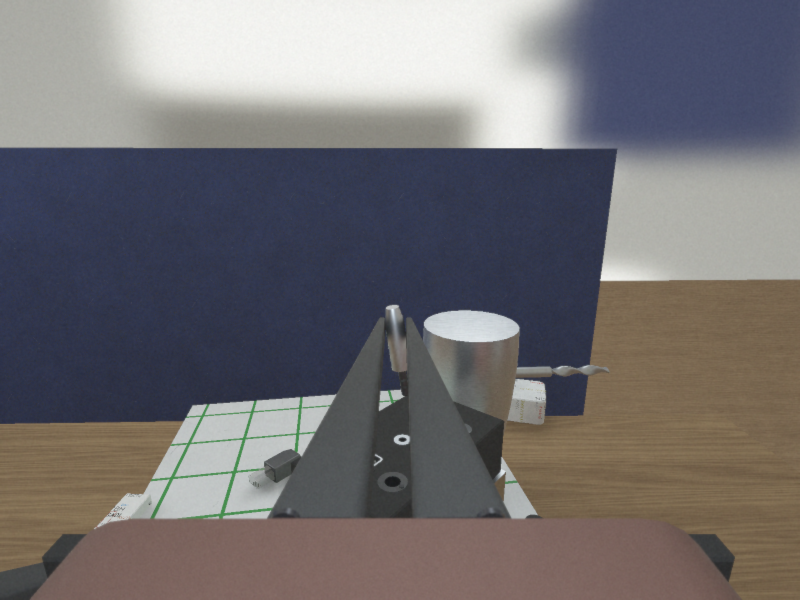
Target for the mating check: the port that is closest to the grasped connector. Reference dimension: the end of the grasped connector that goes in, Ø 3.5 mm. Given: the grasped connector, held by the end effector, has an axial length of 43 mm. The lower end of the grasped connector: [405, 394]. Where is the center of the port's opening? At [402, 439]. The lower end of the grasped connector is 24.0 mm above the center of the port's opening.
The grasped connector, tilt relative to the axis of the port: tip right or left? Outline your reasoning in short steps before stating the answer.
Tip at [405, 394]
30 mm back along its center line: [396, 334]
If it were straight, that would be at [405, 333]
The difference has a component of 9.4 px left
At about 2.26 px/mm, that's 9.4 / 2.26 = 4.2 mm
Its back end leans asin(4.2 / 30) = 8° that way, so its tip points right
Answer: Right

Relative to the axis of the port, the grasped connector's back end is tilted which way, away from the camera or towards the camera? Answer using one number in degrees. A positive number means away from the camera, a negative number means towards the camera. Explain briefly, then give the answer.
If it were straight, the grasped connector would be seen about 62° from end-on
It's seen about 61° from end-on
Its back end leans 62 - 61 = 1° towards the camera, so its tip points away from the camera
Answer: -1

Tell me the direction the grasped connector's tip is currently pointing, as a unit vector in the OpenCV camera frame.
[0.14, 0.95, 0.29]

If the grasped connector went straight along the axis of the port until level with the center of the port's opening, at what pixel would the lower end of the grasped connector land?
[405, 440]
